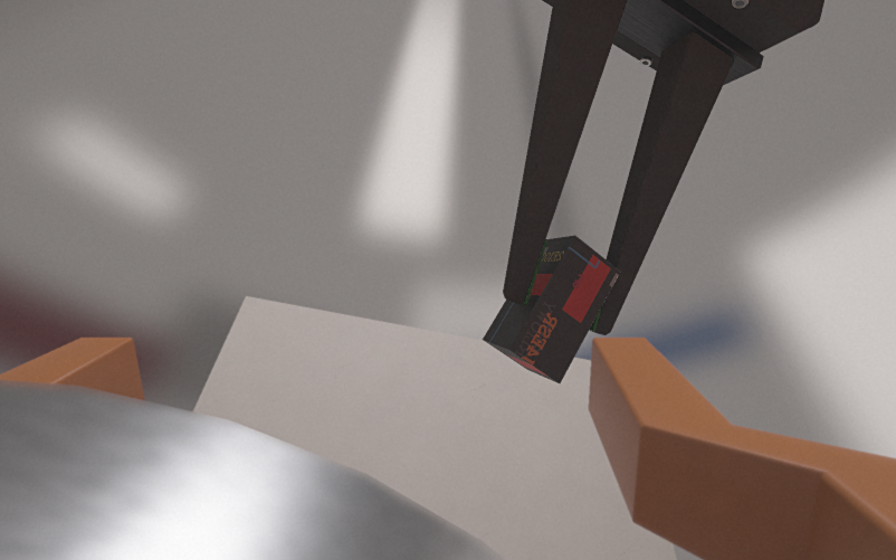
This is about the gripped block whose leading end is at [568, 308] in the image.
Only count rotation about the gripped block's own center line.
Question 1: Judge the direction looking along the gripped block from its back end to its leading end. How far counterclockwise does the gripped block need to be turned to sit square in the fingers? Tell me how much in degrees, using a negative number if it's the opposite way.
-13.7

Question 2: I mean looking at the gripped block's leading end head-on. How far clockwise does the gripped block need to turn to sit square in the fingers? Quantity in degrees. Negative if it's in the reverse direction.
-13.7
